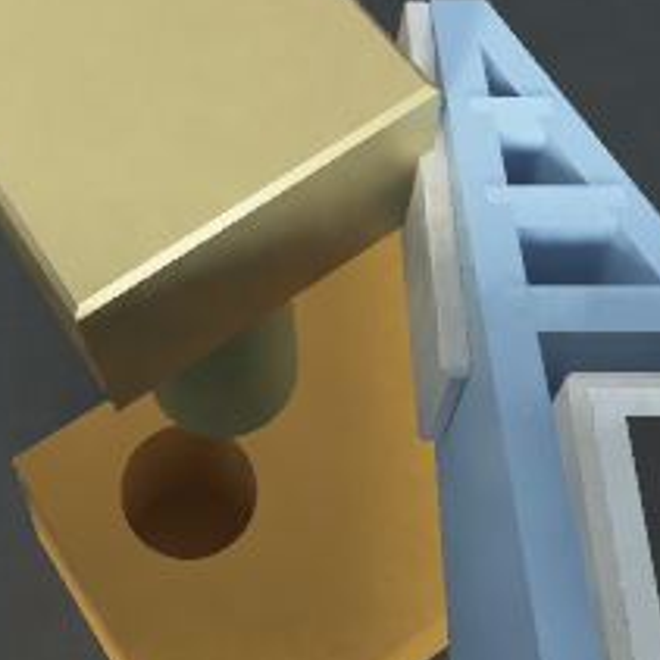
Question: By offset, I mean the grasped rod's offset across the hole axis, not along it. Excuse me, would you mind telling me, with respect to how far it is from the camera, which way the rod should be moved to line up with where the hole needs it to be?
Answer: Nearer the camera
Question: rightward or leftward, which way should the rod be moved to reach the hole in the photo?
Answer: leftward
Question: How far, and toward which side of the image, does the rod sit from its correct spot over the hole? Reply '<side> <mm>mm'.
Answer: right 3.3mm
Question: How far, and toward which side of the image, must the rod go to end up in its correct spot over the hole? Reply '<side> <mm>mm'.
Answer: left 3.3mm
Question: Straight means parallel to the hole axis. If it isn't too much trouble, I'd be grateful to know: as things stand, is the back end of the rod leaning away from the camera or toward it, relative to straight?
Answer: Toward
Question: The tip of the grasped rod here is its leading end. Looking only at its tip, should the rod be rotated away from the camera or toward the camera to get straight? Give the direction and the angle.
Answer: Toward the camera, 2.5°
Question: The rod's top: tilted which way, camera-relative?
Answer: Toward the camera.
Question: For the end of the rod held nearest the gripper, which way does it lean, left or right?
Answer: left
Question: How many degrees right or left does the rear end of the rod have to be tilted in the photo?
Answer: 5.4° right.
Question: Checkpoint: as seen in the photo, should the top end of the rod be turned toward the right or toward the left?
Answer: right
